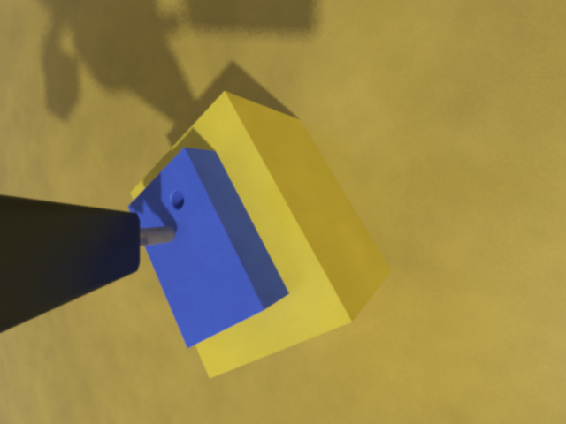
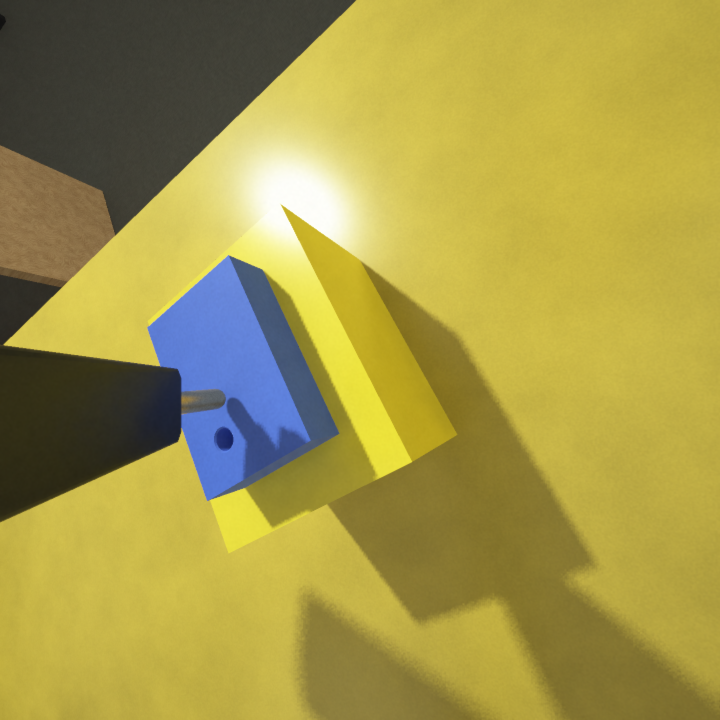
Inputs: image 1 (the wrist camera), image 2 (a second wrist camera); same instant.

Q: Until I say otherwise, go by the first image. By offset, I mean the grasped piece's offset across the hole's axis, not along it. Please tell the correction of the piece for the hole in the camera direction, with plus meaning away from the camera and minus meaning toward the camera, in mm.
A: -1.7 mm
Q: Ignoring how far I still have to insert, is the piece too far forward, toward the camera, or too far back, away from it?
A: It's too far back.
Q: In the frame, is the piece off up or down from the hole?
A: down
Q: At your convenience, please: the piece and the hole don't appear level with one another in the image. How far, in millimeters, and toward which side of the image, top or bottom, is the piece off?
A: Toward the bottom, 10.4 mm
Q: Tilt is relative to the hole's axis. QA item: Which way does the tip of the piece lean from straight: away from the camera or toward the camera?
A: The tip leans 3.0° away from the camera.
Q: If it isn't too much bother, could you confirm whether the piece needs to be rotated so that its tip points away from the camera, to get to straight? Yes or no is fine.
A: No
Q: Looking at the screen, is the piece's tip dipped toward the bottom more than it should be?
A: Yes
